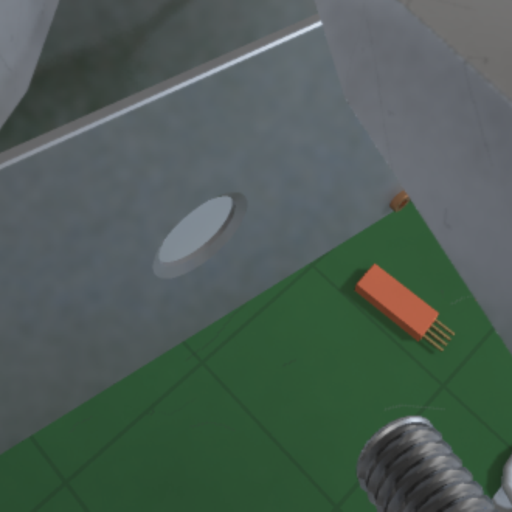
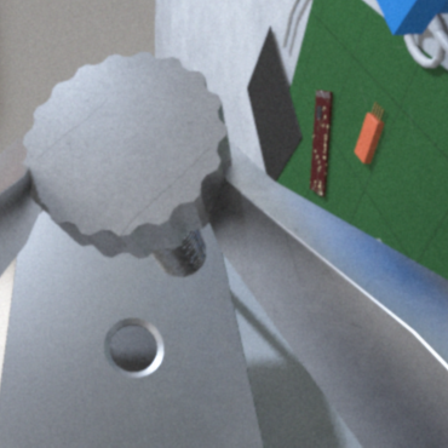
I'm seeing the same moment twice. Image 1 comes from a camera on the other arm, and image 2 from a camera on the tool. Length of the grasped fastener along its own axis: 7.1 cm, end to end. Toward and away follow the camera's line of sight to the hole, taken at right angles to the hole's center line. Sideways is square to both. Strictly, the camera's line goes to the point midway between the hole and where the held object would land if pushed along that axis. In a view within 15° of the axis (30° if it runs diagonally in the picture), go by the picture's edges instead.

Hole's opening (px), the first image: (201,235)
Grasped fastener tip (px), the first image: (393,450)
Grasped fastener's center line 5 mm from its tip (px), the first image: (411,475)
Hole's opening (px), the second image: (133,346)
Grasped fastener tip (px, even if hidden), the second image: (181,252)
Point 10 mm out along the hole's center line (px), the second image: (134,334)
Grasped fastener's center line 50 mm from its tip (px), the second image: (143,183)
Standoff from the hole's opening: 43.2 mm
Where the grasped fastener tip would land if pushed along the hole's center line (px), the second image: (169,316)
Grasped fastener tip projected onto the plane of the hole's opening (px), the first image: (235,253)

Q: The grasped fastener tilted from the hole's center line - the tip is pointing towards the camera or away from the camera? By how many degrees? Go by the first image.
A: Away, 21°

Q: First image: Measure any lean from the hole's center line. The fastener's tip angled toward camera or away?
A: away

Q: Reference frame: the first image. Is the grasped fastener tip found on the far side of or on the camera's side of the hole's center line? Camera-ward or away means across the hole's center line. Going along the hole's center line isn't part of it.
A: Far side

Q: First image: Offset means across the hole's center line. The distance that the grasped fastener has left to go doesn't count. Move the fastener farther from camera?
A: No

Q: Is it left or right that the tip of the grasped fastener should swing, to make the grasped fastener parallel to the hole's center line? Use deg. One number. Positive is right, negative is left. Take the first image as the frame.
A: -4

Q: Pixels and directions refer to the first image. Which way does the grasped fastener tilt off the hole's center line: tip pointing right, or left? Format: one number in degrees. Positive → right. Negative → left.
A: 4

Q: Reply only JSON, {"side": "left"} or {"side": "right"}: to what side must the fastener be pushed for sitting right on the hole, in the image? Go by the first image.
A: {"side": "left"}

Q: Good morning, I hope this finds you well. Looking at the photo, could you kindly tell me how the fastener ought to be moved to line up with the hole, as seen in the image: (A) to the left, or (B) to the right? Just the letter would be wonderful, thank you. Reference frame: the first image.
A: A
